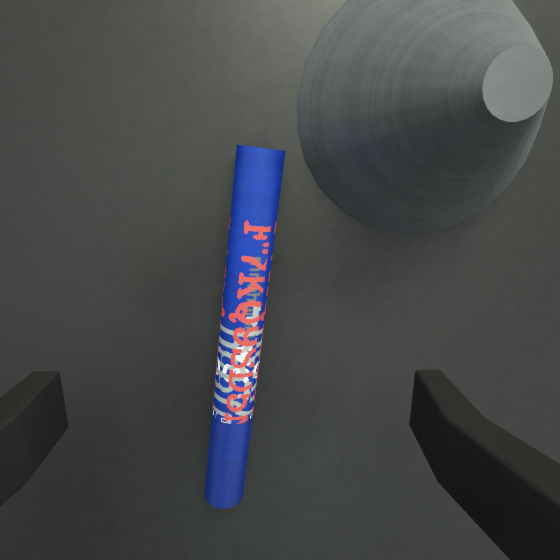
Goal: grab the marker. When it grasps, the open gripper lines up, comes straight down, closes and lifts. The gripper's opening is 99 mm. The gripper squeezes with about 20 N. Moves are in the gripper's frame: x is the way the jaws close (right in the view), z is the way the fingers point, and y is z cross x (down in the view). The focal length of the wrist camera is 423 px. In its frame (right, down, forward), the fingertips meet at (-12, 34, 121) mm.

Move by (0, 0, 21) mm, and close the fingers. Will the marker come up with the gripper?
No

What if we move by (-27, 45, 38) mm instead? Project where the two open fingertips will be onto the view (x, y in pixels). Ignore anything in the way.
(57, 445) and (305, 443)

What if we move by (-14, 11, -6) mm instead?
(9, 446) and (365, 444)
